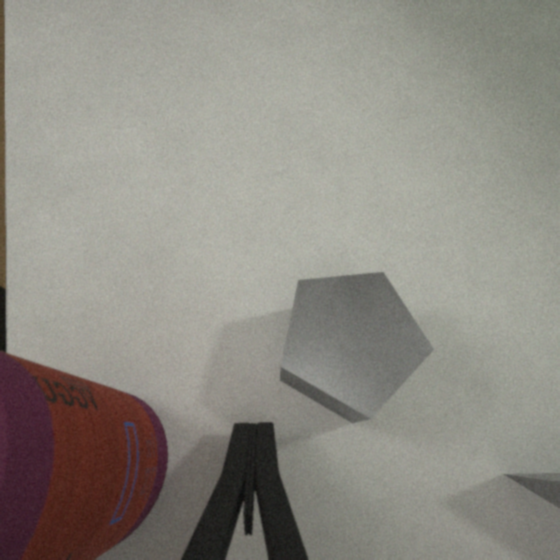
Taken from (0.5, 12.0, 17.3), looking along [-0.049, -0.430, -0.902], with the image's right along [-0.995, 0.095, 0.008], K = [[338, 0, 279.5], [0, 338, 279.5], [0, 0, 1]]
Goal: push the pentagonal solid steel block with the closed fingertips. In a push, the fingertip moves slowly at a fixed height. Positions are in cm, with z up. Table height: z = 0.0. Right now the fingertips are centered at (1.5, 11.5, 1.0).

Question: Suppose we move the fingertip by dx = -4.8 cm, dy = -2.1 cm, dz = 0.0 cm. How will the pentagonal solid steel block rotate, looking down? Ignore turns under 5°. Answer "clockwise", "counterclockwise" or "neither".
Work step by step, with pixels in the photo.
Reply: The push goes from (253, 431) to (352, 371).
In the photo, it goes mostly right.
The center of mass is at (345, 344). Projected to the push's height, it's at (342, 348).
The push's line passes below the center of mass.
Pushing right, below the center of mass, turns it counterclockwise.
Answer: counterclockwise

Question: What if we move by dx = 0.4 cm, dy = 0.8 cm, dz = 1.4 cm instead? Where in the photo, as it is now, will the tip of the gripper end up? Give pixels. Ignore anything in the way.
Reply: (243, 455)

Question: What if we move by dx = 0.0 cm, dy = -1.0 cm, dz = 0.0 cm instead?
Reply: (252, 407)
